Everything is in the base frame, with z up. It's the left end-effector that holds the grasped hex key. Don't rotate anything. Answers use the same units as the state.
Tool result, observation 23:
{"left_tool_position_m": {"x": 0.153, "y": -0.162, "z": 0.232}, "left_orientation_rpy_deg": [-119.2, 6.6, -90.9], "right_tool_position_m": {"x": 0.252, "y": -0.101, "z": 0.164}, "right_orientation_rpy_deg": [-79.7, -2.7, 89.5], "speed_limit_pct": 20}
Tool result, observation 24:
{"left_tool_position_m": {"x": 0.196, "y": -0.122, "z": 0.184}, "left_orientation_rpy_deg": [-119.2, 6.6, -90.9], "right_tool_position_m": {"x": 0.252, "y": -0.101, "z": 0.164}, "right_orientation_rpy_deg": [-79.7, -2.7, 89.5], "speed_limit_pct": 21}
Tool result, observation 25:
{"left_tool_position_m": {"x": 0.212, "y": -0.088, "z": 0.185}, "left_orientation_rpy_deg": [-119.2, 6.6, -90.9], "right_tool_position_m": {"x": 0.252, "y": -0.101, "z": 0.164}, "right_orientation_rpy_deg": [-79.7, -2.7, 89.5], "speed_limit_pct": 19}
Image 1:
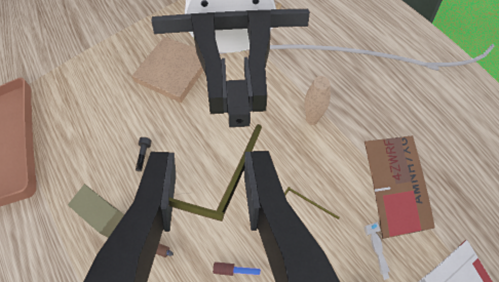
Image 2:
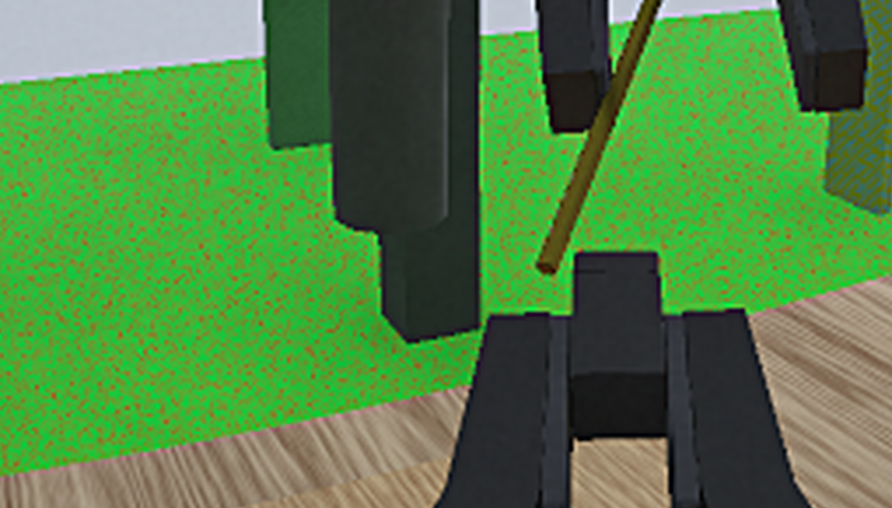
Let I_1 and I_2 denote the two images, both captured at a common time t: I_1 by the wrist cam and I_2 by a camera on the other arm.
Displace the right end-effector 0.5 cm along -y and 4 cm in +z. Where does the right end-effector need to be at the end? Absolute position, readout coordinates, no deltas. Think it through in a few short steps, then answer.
Now at {"x": 0.252, "y": -0.101, "z": 0.164}
Move by {"x": 0.000, "y": -0.005, "z": 0.040}
x: 0.252 + 0.000 = 0.252
y: -0.101 - 0.005 = -0.106
z: 0.164 + 0.040 = 0.204
=> {"x": 0.252, "y": -0.106, "z": 0.204}
